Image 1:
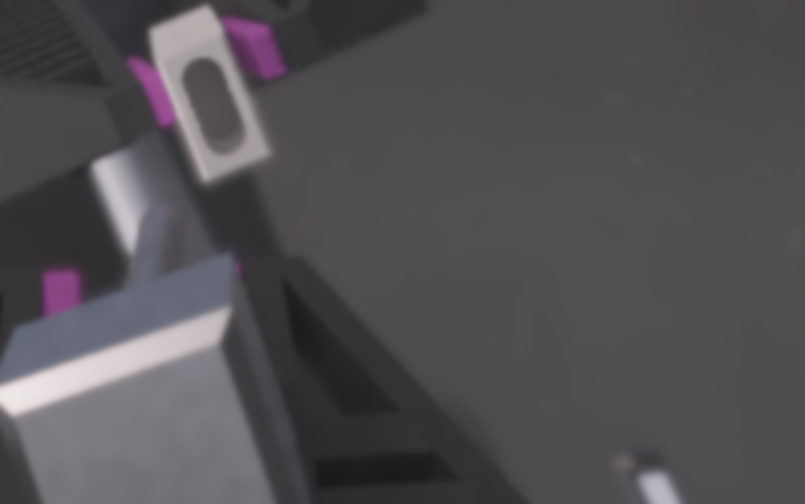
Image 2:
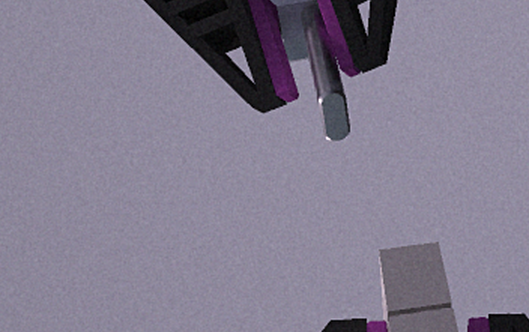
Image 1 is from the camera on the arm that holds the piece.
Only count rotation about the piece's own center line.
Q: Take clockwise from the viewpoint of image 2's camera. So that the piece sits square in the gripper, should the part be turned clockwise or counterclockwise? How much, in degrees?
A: Counterclockwise, 17°
